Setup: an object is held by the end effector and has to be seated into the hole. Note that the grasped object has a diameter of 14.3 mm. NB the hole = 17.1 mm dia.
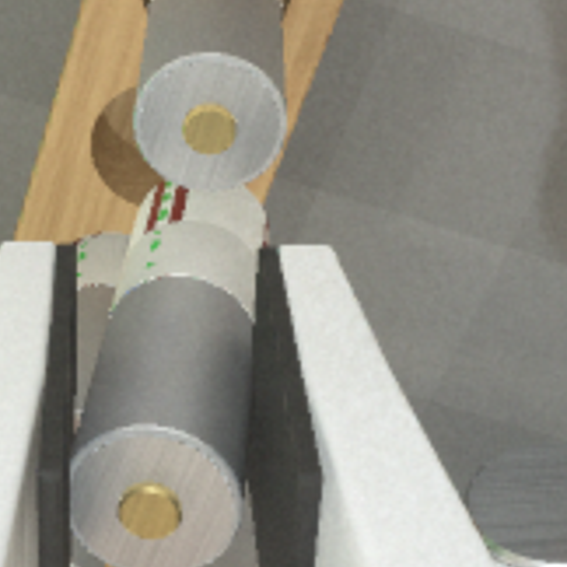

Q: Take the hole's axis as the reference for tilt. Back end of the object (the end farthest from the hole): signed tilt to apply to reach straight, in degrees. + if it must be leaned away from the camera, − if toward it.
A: 5°
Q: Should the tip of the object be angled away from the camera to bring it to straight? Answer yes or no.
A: no
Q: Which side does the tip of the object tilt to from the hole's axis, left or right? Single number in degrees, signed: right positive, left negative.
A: 3
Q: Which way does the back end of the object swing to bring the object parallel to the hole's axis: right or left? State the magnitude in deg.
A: 3 deg right
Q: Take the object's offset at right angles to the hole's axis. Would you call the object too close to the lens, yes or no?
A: Yes
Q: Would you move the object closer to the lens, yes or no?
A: No
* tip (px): x=202, y=231
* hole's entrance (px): x=161, y=147
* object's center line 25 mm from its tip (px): x=180, y=347
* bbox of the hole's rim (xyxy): [90, 82, 232, 209]
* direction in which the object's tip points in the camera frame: [0.12, -0.46, 0.88]
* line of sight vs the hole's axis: 27 deg
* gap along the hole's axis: 22.4 mm
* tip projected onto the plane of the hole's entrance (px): x=206, y=137
